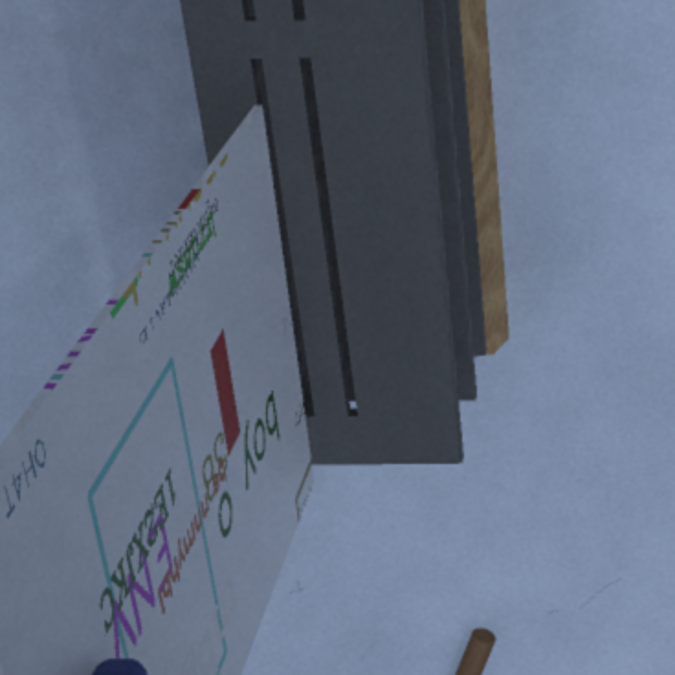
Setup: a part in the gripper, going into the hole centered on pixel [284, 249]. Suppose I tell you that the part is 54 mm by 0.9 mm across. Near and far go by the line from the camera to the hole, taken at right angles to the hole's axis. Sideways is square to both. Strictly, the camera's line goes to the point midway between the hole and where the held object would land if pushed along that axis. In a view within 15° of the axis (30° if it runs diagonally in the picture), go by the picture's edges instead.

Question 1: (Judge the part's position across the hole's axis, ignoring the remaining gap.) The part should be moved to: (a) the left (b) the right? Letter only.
a
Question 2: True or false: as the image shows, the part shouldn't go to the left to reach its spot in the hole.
False
